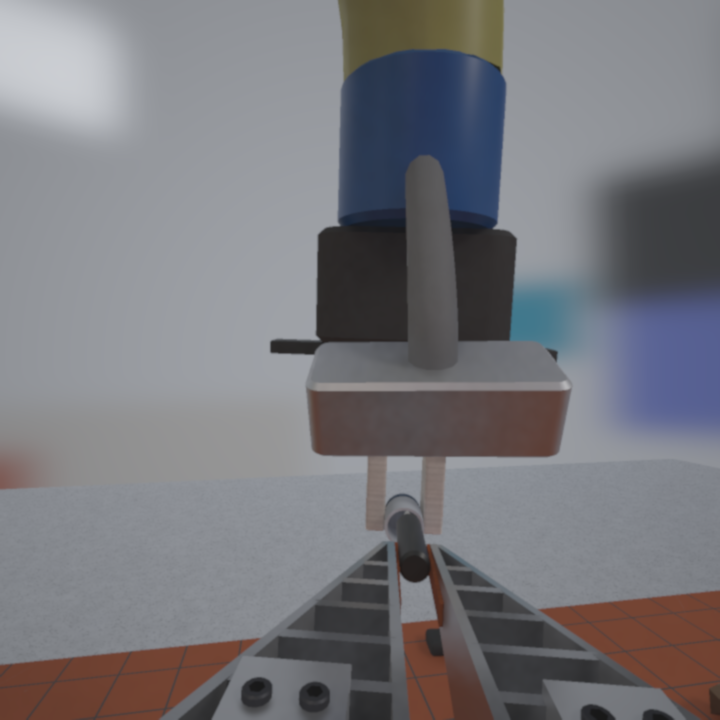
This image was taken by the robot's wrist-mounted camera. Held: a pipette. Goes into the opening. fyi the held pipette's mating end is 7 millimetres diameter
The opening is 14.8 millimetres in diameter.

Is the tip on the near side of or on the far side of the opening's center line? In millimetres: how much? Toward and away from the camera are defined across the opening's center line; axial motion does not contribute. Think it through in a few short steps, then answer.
Tip at (406, 512), opening at (404, 527)
Gap along the axis ≈ 8.7 mm
Pushed straight in, it lands at (405, 506)
Its miss has a component of 21.2 px to the near side
Scale that way ≈ 2.32 px/mm
Offset = 21.2 / 2.32 = 9.1 mm
Final answer: near side, 9.1 mm
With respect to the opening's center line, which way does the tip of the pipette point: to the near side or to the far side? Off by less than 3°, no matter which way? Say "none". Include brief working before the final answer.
Tip at (406, 512)
50 mm back along its center line: (413, 559)
If it were straight, that would be at (414, 563)
The difference has a component of 3.7 px to the near side
At about 3.29 px/mm, that's 3.7 / 3.29 = 1.1 mm
Its tail end leans asin(1.1 / 50) = 1° that way, so its tip points to the far side
Final answer: none
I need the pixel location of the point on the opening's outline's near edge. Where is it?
(402, 510)
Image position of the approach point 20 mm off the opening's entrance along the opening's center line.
(406, 545)
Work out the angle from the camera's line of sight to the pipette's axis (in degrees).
16°
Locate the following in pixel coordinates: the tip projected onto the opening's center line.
(405, 534)
